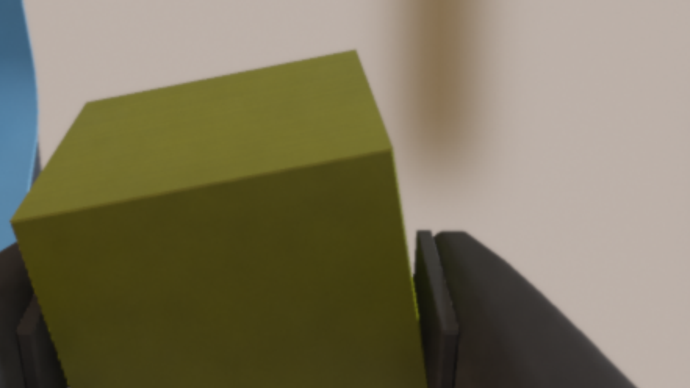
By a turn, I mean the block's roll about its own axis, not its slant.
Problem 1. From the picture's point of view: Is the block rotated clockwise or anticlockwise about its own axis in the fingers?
Anticlockwise

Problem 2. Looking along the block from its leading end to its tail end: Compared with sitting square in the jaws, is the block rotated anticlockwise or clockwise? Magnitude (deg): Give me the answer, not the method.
Clockwise, 11°

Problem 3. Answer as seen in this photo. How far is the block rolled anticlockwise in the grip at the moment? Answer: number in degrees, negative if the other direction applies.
11
